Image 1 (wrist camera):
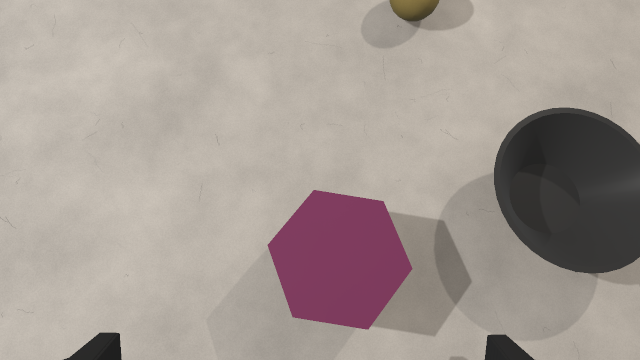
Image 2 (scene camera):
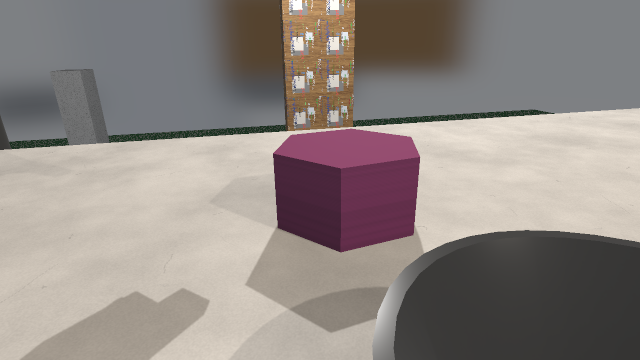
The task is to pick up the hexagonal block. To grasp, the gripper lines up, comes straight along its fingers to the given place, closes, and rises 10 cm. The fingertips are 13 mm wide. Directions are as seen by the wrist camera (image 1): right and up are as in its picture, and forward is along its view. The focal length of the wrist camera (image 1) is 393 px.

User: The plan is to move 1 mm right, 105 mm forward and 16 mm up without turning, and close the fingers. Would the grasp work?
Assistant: Yes

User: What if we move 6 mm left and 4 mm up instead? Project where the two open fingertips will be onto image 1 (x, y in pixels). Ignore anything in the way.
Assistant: [99, 339] and [463, 341]

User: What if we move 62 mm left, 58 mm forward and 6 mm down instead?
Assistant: [48, 307] and [291, 309]

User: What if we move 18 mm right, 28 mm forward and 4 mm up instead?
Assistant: [210, 307] and [501, 309]
